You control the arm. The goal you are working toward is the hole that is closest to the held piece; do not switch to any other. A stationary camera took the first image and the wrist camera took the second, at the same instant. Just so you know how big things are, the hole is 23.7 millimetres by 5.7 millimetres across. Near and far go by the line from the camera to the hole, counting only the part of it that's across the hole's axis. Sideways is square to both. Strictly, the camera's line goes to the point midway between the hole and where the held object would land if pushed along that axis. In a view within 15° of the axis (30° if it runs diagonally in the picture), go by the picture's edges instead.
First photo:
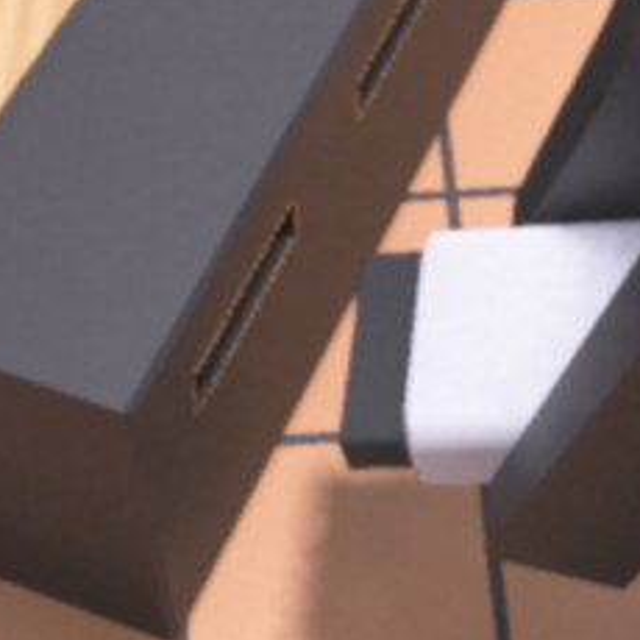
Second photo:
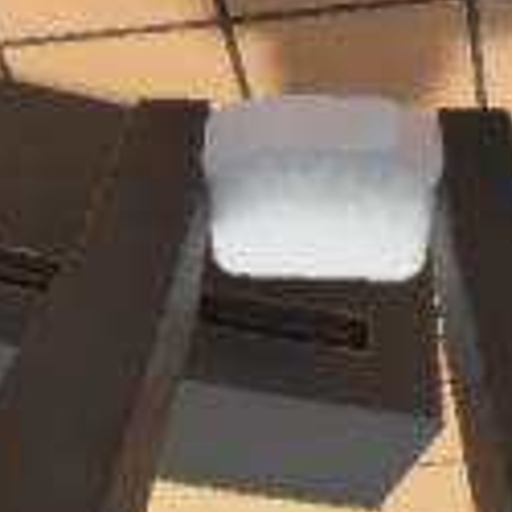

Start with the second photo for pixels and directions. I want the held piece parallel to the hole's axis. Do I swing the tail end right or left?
Right
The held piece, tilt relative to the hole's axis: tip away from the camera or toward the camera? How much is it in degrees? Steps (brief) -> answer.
Tip at (319, 262)
30 mm back along its center line: (322, 152)
If it were straight, that would be at (398, 115)
The difference has a component of 57.0 px toward the camera
At about 6.37 px/mm, that's 57.0 / 6.37 = 8.9 mm
Its tail end leans asin(8.9 / 30) = 17° that way, so its tip points away from the camera
Final answer: Away, 17°
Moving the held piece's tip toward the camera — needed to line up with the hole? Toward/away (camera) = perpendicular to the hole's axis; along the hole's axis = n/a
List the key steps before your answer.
The second photo: tip at (319, 262), hole at (285, 321)
The first photo: tip at (356, 358), hole at (246, 303)
Let g be the gap along the axis, d the offset away from the second photo's camera, and s the offset to the right in the second photo
s ≈ 0.1 mm
In the second photo it looks 8.8 mm out along the axis: 0.59 g + 0.81 d = 8.8
In the first photo it looks 11.9 mm out along the axis: 0.96 g + 0.17 d - 0.24 s = 11.9
Solving: g = 12.1 mm, d = 2.1 mm
Final answer: Yes
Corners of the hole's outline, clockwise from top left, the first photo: (293, 198), (296, 233), (197, 413), (192, 380)
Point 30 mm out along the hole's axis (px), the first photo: (531, 398)
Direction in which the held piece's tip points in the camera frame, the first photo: [-0.98, 0.05, 0.21]
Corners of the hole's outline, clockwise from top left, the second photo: (200, 288), (368, 318), (369, 353), (198, 324)
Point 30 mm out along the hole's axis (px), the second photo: (357, 190)
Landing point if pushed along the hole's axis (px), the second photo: (292, 311)
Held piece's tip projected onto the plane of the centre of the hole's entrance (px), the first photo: (243, 321)
